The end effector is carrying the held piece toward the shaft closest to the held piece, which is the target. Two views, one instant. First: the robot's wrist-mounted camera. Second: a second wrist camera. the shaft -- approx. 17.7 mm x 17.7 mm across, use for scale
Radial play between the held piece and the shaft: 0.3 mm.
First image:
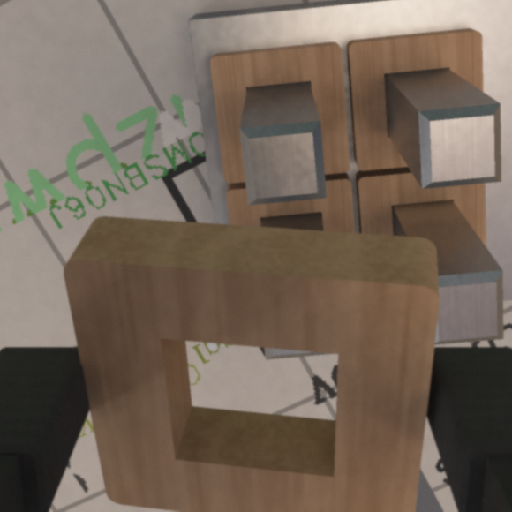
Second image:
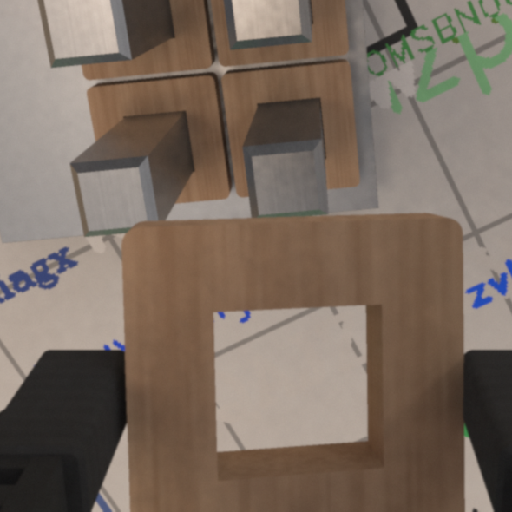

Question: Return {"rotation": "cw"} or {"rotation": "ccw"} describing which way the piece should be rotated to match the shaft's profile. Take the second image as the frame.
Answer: {"rotation": "ccw"}
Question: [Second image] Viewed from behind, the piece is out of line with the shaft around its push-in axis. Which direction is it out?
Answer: Clockwise
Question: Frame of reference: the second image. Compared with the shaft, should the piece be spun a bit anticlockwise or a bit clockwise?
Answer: anticlockwise
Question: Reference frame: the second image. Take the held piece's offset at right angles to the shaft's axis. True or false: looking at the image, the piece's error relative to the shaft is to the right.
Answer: True
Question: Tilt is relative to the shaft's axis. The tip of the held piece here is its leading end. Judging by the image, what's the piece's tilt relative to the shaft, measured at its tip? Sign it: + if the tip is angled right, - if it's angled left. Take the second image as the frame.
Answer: -7.2°
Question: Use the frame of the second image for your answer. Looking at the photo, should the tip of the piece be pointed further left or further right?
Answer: It should be pointed further right.
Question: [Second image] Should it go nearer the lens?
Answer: No
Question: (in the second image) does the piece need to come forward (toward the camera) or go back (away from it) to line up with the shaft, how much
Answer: back, 0.9 mm
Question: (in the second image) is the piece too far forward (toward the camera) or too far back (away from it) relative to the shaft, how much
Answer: too far forward, 0.9 mm
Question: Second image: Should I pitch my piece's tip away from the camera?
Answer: No.
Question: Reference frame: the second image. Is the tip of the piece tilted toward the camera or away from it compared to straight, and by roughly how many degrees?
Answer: Away from the camera, 14.8°
